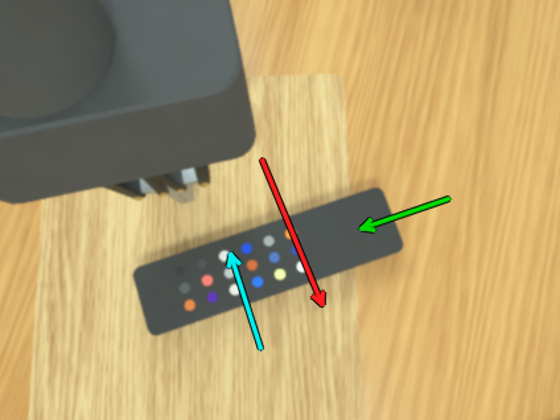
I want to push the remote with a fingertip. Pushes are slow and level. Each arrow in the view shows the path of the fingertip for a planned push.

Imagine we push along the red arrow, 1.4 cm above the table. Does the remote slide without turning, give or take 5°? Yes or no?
No

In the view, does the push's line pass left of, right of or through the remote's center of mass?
Right of it

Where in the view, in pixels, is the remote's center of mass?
[269, 260]

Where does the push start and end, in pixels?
From [262, 160] to [322, 304]
